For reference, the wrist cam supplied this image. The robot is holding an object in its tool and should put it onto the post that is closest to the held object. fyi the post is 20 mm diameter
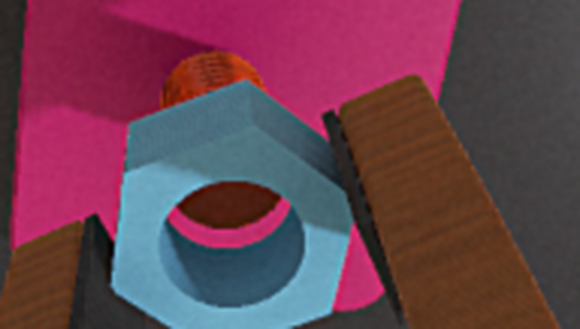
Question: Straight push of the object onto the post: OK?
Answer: Yes. It's lined up and straight, so slide it straight on.
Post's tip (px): (227,177)
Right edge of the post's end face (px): (284,168)
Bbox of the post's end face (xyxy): [169, 124, 284, 228]
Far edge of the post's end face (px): (235,227)
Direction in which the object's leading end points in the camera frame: [0.05, -0.50, 0.87]
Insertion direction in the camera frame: [0.02, -0.48, 0.87]
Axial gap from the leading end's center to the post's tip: 3.9 mm
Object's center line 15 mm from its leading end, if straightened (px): (234,237)
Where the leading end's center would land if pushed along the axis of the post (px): (224,179)
